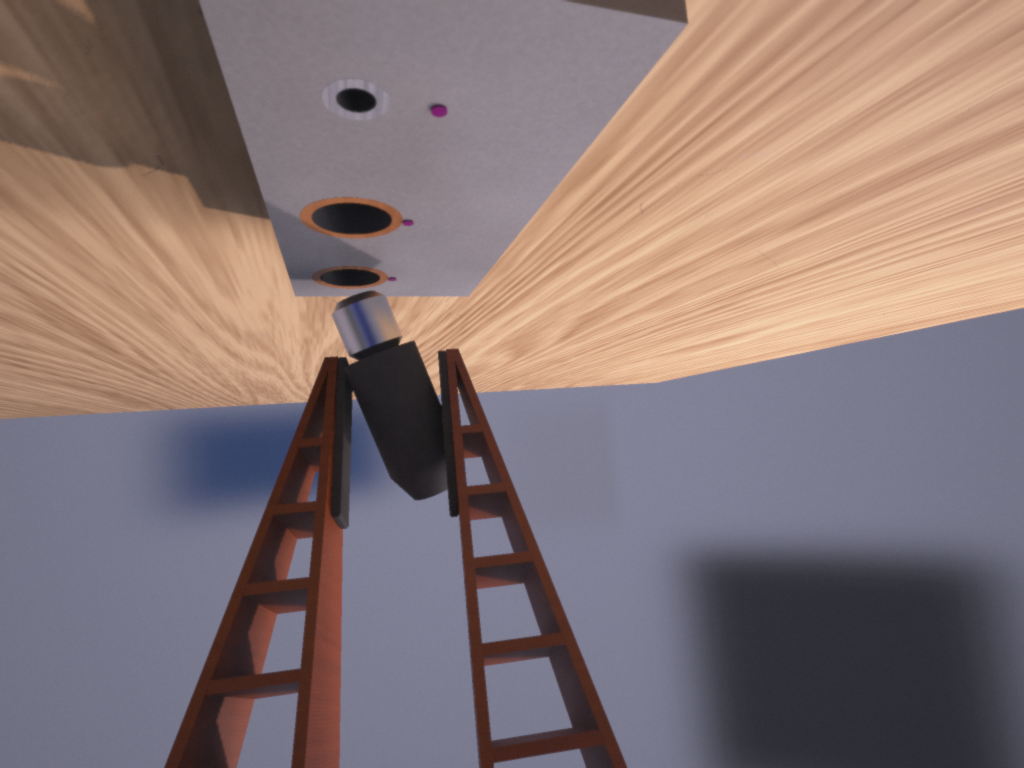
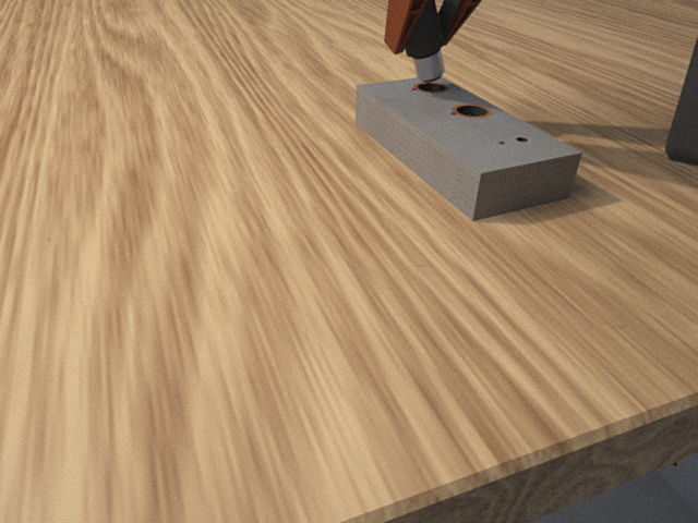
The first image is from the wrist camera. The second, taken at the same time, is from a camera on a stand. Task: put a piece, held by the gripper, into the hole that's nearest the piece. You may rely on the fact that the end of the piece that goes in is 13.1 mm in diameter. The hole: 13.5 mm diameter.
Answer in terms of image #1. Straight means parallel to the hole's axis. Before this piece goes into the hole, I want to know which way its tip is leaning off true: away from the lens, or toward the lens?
Toward the lens
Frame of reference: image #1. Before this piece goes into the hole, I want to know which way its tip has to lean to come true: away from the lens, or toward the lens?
Away from the lens
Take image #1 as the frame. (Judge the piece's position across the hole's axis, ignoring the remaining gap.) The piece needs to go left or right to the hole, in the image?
Left
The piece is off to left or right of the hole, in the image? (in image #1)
Right
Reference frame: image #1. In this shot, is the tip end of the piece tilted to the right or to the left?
It's tilted to the left.
